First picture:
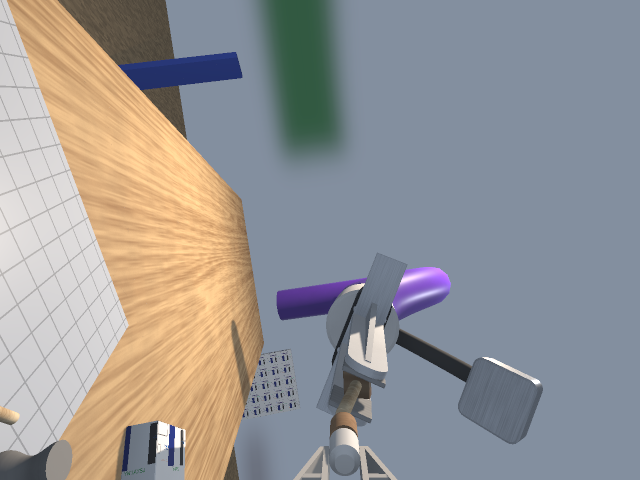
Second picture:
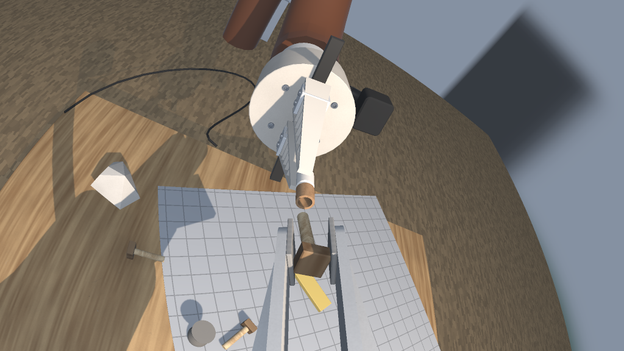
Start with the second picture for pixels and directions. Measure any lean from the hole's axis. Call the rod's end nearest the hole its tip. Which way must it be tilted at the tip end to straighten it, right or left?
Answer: right
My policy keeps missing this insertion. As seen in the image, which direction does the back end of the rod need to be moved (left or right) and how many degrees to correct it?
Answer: Left, 7 degrees
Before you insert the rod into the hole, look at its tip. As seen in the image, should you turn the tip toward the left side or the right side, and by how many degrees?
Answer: The right side, 7 degrees
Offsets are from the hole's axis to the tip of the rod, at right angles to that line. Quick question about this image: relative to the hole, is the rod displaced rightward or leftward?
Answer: It's displaced leftward.
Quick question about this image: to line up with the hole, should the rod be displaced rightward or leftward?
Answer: It should be displaced rightward.
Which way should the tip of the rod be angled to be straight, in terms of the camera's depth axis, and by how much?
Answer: Toward the camera, 13°
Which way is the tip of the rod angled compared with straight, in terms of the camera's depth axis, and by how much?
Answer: Away from the camera, 13°
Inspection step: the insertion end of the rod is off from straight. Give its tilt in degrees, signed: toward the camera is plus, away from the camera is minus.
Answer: -13°
